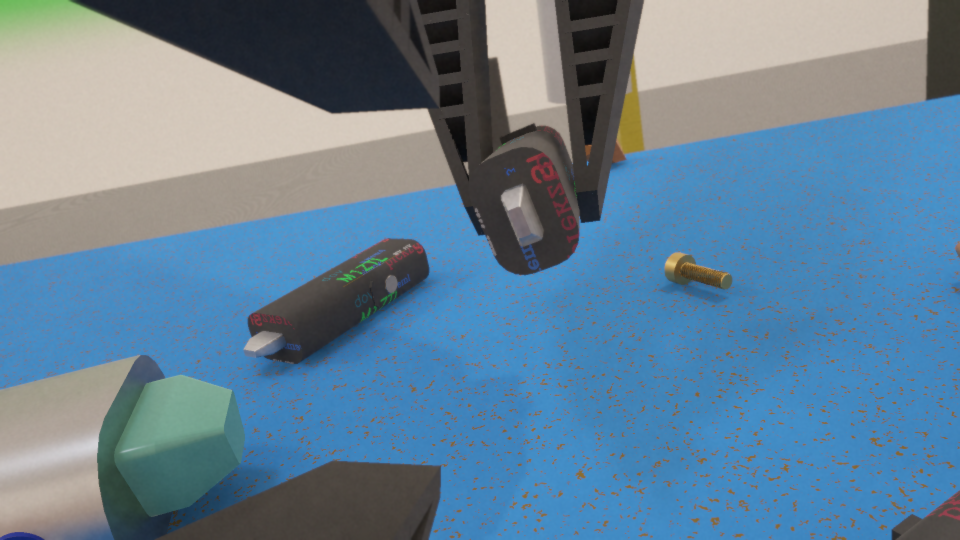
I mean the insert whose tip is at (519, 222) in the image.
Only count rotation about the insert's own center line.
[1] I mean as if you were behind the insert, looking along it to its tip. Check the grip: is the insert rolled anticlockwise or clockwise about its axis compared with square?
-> clockwise
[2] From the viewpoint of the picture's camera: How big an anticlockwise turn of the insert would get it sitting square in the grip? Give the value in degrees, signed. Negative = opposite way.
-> -14
